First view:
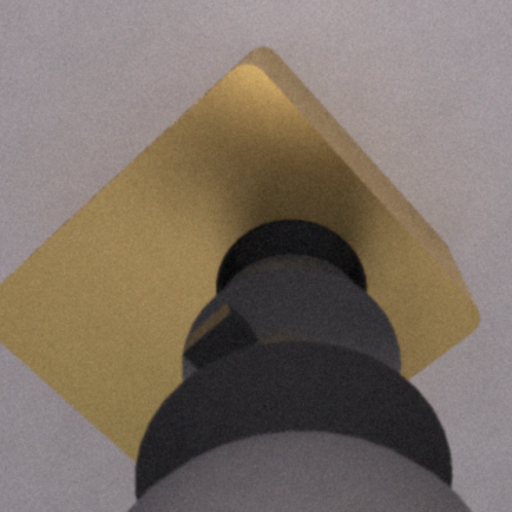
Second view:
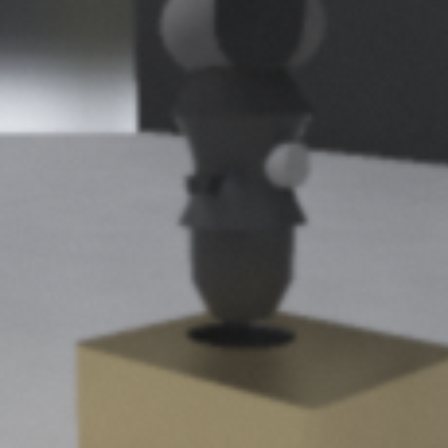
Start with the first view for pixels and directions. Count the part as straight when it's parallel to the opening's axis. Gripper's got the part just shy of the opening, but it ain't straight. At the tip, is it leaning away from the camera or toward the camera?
Away
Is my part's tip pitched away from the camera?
Yes.
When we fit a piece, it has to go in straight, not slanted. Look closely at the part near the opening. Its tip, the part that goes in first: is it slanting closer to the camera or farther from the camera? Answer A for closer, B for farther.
B
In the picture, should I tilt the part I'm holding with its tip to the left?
No
